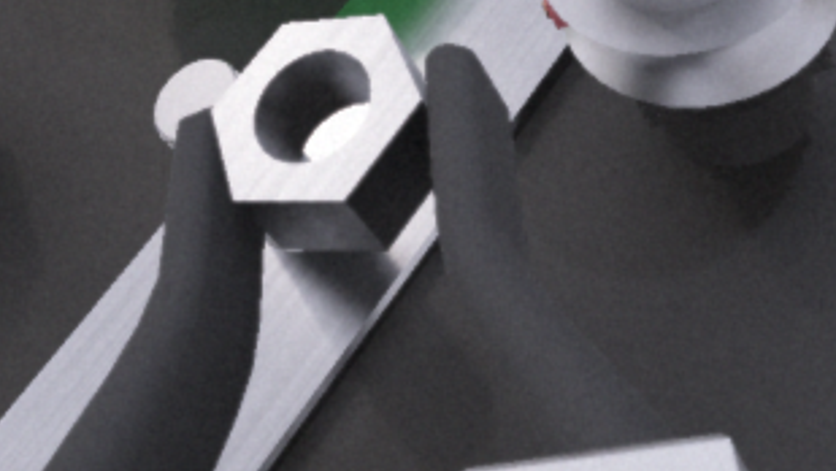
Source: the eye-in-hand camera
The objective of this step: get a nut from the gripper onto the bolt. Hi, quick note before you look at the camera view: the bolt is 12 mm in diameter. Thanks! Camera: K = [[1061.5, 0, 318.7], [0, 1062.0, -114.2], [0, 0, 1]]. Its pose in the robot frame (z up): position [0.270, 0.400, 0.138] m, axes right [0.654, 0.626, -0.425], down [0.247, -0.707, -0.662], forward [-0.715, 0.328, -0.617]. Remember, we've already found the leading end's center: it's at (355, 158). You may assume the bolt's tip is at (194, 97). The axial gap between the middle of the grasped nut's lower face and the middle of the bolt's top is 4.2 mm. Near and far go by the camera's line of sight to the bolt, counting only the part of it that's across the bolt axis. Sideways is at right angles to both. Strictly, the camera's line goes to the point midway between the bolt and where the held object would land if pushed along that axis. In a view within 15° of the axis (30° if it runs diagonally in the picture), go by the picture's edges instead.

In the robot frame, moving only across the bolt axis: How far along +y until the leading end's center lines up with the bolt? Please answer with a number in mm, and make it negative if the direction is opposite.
-3.3
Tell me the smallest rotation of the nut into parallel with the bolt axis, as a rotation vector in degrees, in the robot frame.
[0, 0, 0]
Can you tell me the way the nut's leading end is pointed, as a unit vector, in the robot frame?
[-0.01, 0.01, -1.00]
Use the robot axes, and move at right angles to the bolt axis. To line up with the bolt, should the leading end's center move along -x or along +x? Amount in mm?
27.9 mm -x
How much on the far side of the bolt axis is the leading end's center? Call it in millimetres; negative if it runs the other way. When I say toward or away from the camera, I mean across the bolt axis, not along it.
-26.7
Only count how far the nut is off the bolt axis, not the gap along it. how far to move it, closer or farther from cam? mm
farther, 26.7 mm
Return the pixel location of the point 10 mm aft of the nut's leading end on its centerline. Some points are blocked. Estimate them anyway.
(311, 105)
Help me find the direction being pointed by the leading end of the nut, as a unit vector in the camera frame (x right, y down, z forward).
[0.43, 0.66, 0.62]
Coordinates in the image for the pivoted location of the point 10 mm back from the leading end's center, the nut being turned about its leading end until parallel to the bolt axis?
(311, 104)
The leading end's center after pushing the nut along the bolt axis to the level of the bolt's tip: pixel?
(371, 179)
